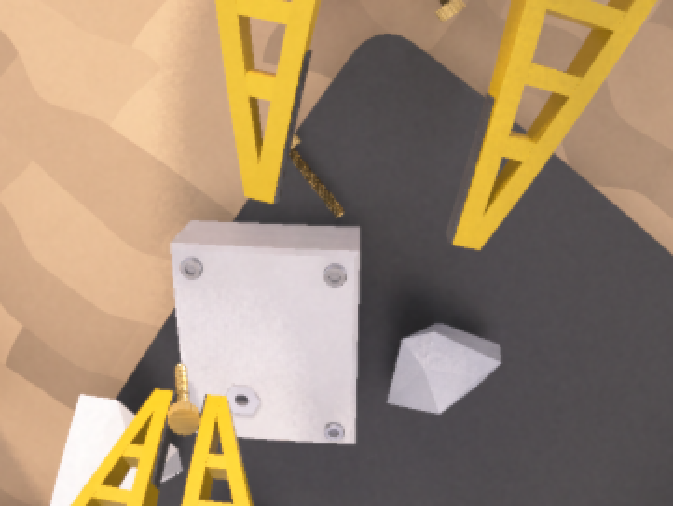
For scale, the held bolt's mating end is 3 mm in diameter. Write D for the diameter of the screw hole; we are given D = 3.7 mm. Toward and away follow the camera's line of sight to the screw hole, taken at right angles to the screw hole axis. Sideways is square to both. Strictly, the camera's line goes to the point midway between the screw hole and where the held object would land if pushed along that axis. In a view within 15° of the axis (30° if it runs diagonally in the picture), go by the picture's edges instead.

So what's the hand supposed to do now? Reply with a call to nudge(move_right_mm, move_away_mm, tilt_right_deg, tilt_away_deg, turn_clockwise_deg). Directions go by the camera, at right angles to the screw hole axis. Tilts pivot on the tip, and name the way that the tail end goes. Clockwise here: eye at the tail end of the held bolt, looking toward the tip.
nudge(17.0, 3.3, -15, 9, 0)
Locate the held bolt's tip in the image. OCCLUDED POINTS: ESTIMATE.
(181, 368)
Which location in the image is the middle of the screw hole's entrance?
(241, 400)
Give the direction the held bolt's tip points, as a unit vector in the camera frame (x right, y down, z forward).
[-0.33, -0.15, 0.93]
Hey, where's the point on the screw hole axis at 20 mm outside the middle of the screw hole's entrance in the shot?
(225, 449)
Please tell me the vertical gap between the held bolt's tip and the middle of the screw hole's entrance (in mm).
3 mm
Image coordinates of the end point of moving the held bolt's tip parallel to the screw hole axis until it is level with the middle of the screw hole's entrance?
(184, 363)
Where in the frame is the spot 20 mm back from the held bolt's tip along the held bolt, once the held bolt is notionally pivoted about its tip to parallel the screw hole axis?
(156, 414)
